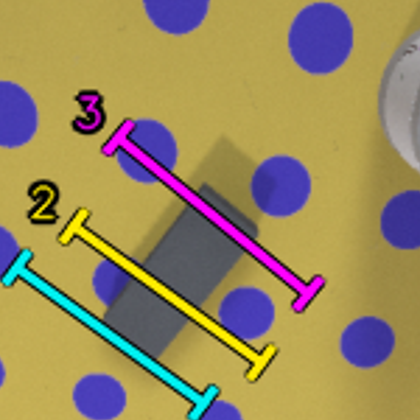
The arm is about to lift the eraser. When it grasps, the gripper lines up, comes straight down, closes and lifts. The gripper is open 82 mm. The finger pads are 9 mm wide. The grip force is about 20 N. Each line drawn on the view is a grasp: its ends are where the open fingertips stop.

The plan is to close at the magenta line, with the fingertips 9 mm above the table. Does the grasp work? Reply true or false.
true
